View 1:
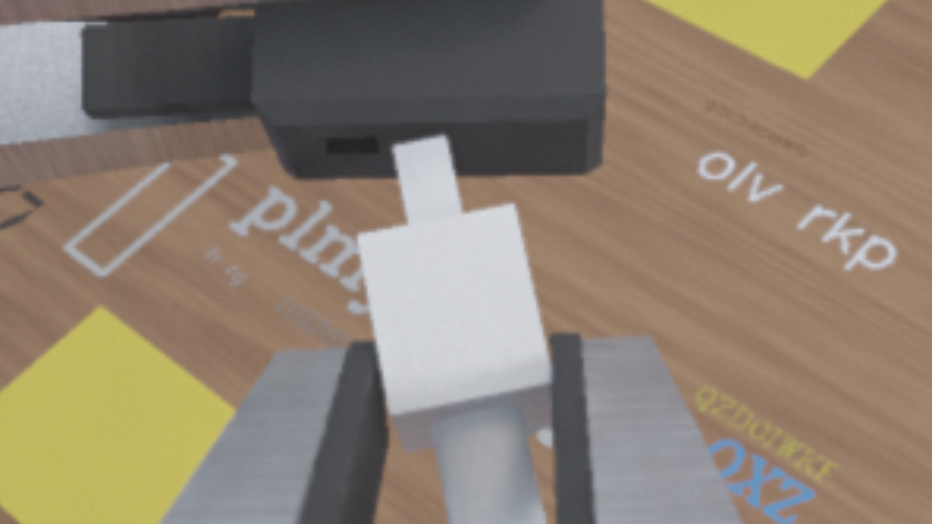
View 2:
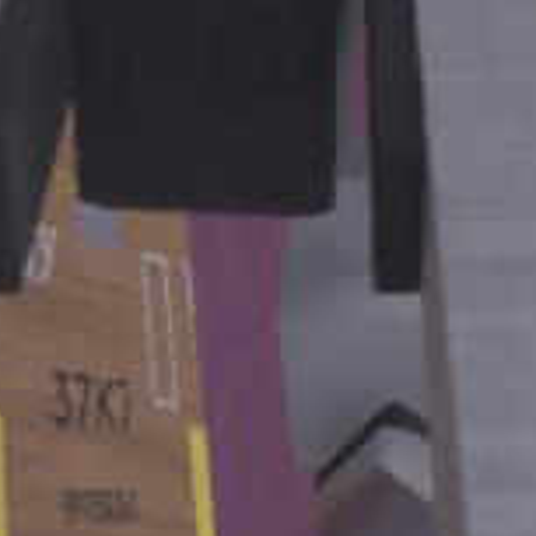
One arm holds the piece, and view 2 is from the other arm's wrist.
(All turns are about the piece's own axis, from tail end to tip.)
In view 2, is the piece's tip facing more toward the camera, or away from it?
toward
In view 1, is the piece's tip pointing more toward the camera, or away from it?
away
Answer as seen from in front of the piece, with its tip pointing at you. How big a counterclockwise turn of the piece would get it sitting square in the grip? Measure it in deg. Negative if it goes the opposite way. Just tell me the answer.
0
